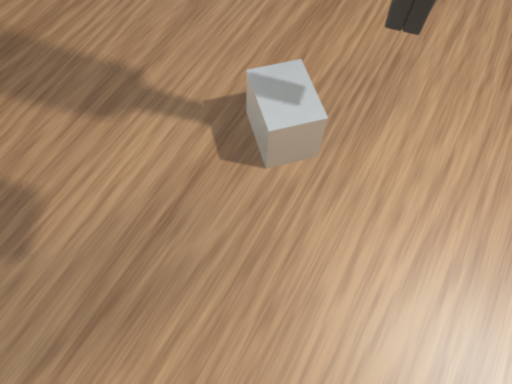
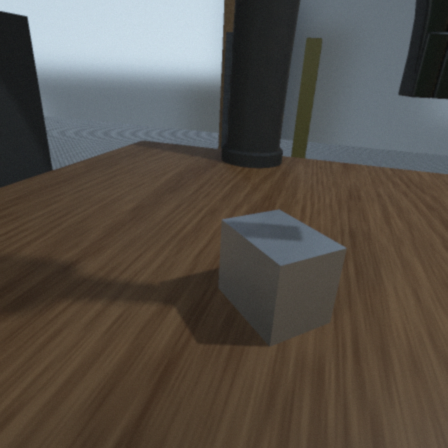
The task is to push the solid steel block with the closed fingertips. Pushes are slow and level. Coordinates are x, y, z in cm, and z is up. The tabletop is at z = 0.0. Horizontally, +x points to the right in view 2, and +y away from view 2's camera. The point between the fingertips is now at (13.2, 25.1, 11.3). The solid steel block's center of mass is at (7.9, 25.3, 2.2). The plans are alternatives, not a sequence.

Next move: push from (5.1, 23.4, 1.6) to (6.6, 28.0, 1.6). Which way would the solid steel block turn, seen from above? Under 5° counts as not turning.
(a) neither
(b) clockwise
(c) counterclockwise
b

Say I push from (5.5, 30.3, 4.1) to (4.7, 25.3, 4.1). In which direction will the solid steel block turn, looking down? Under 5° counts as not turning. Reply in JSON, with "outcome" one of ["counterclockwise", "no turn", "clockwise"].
{"outcome": "counterclockwise"}

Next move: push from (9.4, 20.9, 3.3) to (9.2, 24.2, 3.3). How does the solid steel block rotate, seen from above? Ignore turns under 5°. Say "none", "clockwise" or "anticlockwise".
anticlockwise
